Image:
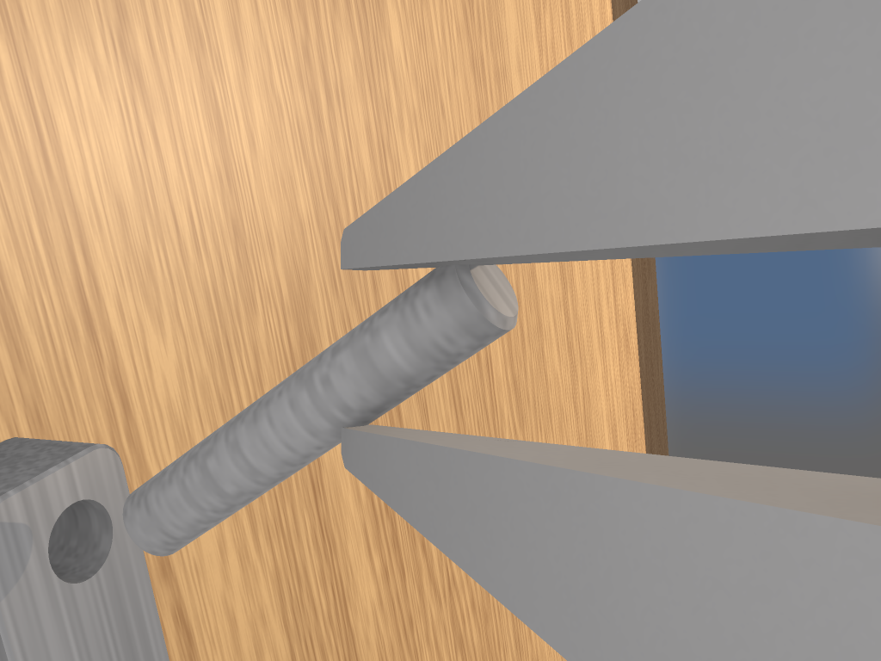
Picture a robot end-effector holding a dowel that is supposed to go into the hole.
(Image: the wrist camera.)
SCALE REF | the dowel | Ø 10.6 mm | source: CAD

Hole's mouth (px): [81, 541]
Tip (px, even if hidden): [151, 524]
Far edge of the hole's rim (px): [111, 544]
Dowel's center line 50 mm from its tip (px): [401, 349]
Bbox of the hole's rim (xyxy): [48, 499, 112, 583]
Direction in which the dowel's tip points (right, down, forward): [-0.73, 0.51, 0.45]
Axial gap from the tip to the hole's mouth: 13.7 mm
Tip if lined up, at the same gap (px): [152, 551]
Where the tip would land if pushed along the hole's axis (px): [81, 515]

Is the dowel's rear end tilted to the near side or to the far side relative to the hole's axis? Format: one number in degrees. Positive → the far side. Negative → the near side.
-16

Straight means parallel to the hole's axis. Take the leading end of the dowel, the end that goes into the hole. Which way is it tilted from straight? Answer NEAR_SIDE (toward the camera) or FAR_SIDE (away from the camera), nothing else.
FAR_SIDE

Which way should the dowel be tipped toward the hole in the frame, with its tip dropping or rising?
rising

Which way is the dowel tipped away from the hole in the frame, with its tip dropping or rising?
dropping

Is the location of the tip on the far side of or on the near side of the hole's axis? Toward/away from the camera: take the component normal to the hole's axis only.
Near side

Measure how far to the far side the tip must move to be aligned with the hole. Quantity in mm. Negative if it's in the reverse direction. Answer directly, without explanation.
1.3
